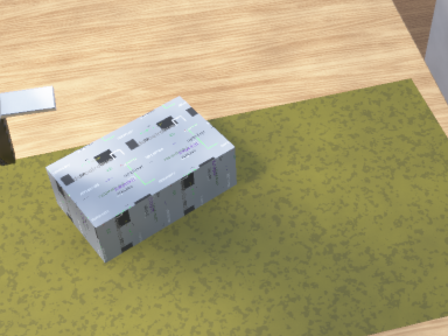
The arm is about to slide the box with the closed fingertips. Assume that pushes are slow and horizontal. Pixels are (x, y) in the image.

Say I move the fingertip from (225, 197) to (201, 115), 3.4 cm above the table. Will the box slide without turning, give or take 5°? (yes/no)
no
